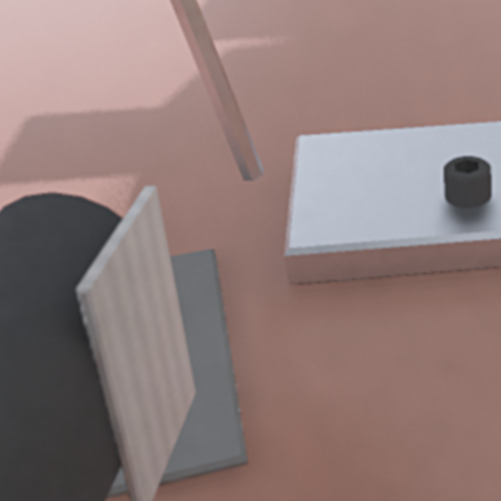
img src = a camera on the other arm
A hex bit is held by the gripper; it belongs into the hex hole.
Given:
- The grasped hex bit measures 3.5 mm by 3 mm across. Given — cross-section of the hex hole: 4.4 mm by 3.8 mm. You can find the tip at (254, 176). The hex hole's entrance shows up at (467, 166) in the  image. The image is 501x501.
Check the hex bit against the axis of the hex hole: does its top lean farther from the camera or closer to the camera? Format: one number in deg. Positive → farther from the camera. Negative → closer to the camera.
4

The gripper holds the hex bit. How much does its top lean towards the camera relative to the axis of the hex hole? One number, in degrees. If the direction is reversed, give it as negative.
-4

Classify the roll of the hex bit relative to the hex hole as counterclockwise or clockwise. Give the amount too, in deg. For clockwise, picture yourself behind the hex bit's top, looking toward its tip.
Unclear from this view: probably between 14° clockwise and 16° counterclockwise. I'd look again from closer, or from another side.

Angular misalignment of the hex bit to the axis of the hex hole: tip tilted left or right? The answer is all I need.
Right

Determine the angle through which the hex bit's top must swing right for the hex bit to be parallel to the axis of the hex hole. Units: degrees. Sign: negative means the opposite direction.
11

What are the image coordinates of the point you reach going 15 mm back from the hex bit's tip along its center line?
(217, 86)

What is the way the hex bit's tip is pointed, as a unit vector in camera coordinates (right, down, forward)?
[0.21, 0.82, 0.53]

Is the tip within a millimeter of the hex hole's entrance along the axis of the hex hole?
Yes

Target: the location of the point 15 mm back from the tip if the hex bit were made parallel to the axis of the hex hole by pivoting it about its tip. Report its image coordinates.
(237, 85)

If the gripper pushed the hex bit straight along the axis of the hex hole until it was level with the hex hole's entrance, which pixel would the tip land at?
(254, 179)
